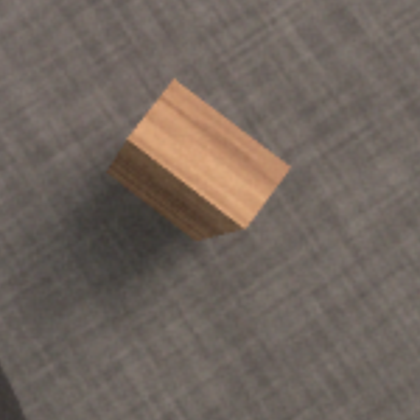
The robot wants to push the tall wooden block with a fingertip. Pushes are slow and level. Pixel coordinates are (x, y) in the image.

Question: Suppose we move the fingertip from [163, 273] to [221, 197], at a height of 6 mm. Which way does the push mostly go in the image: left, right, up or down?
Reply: up

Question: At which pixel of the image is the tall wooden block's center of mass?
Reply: [186, 170]

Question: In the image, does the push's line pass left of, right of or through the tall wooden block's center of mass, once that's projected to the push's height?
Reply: Right of it

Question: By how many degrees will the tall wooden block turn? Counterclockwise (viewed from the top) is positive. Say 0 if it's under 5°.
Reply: 43
